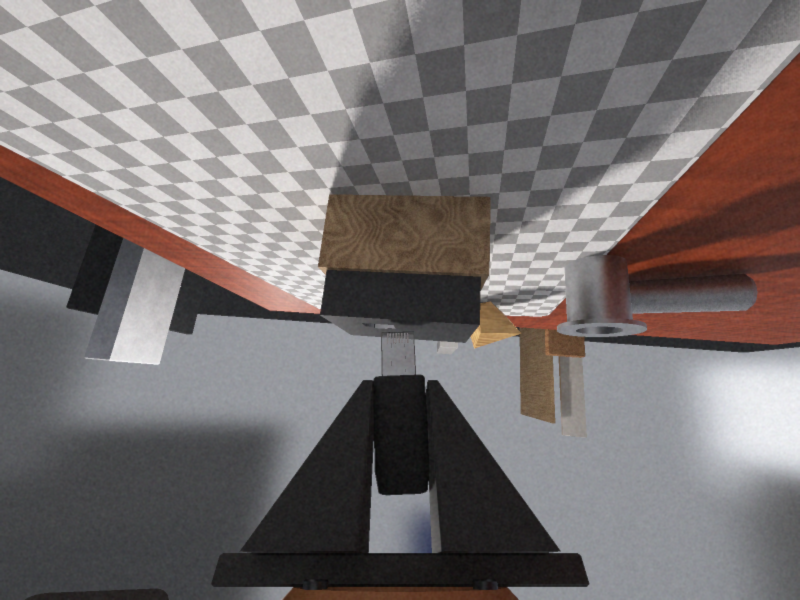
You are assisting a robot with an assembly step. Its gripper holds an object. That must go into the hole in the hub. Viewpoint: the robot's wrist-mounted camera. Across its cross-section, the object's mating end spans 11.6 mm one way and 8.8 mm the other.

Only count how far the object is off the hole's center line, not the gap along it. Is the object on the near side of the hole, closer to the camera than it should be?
Yes
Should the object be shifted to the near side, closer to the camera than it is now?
No
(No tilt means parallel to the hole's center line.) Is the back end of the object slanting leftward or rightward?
It slants rightward.
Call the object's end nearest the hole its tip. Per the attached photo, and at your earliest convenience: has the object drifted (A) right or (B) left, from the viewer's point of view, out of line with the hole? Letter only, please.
A
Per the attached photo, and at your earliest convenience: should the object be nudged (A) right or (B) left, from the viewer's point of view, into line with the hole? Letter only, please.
B
